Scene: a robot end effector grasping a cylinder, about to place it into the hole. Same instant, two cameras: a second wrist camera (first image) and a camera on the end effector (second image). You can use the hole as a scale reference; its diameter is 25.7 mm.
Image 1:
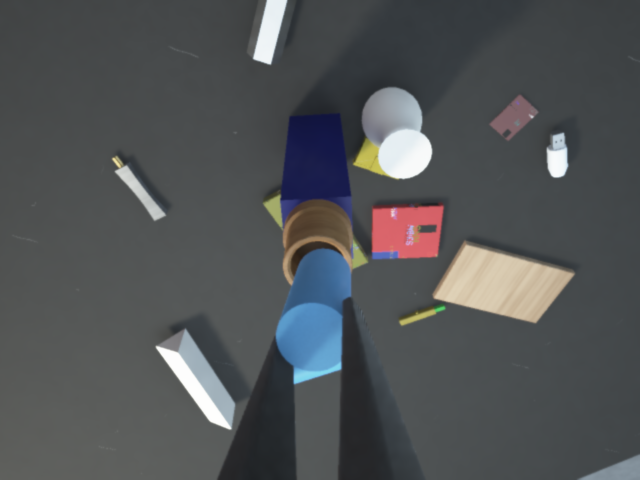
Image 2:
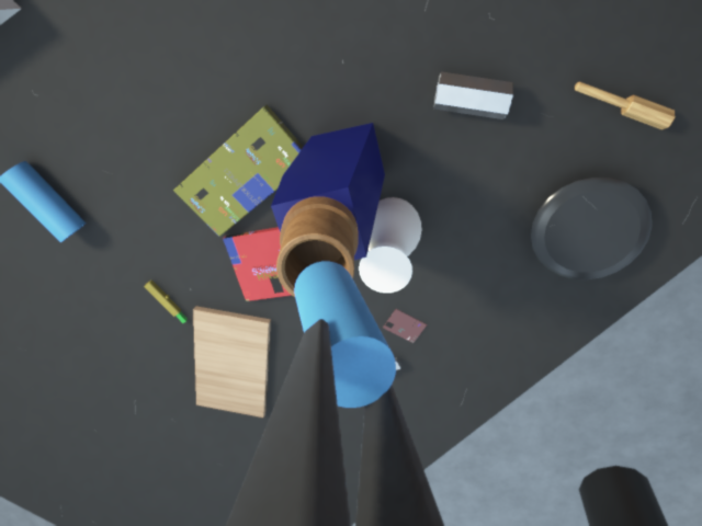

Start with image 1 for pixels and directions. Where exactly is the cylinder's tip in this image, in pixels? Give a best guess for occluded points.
(323, 274)
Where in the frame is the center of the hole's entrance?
(317, 267)
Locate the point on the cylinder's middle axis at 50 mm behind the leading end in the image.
(315, 323)
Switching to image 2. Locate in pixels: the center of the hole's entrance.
(315, 269)
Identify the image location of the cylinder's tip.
(324, 289)
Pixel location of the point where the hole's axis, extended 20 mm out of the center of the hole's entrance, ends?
(312, 294)
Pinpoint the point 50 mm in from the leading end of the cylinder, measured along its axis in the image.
(349, 354)
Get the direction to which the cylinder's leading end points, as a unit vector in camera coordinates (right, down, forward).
[-0.19, -0.34, 0.92]
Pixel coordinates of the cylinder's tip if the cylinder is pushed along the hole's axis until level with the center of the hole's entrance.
(325, 273)
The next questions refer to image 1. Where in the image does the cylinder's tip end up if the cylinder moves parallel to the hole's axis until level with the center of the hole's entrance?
(323, 259)
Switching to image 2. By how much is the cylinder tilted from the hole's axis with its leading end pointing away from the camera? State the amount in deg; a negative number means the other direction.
7
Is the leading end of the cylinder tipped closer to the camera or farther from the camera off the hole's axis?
Farther
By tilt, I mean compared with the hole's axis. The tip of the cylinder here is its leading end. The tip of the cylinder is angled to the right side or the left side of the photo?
It is angled to the left side.
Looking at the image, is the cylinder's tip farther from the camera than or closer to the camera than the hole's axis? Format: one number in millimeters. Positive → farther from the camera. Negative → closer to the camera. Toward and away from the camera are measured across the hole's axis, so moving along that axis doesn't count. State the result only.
1.4
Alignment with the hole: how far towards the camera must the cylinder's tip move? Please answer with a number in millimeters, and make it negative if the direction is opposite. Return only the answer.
1.4
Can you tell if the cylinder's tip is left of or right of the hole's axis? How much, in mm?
Right, 4.4 mm
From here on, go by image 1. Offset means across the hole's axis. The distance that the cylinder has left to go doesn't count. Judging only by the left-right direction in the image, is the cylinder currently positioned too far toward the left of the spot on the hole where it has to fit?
No
